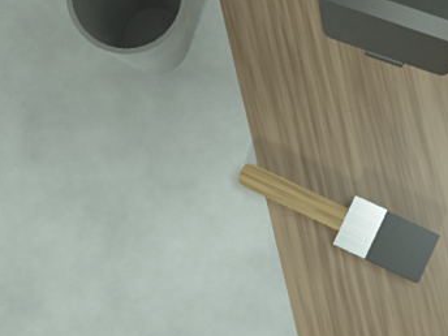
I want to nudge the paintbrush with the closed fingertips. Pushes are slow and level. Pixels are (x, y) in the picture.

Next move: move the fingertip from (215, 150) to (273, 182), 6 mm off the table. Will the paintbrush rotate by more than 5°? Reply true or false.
false
